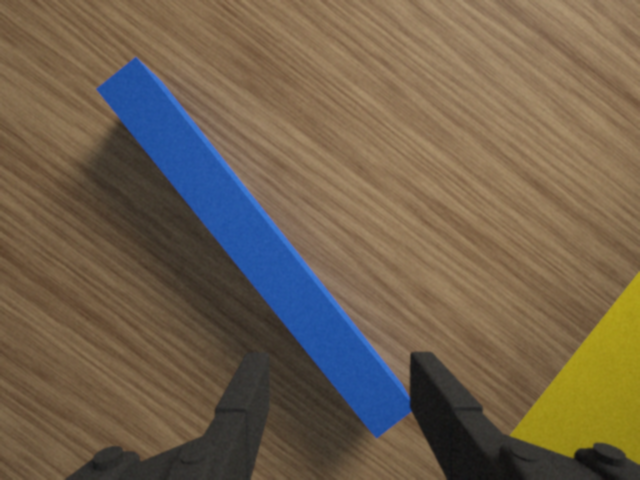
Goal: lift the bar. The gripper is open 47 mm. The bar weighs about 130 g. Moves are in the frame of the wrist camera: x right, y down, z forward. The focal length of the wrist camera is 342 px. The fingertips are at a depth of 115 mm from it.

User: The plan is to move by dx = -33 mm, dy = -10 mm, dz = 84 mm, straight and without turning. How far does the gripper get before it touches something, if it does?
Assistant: About 58 mm

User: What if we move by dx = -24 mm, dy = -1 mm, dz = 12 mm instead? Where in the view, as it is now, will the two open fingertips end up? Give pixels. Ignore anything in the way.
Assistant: (210, 365) and (337, 364)

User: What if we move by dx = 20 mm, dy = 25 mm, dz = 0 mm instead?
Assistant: (329, 455) and (468, 454)

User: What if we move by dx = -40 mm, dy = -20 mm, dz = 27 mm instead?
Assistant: (183, 305) and (296, 305)

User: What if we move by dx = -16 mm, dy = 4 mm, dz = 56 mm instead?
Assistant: (254, 342) and (348, 342)

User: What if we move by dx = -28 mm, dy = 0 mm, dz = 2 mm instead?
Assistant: (188, 378) and (325, 378)

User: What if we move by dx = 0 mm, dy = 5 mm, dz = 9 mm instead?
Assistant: (273, 384) and (402, 383)
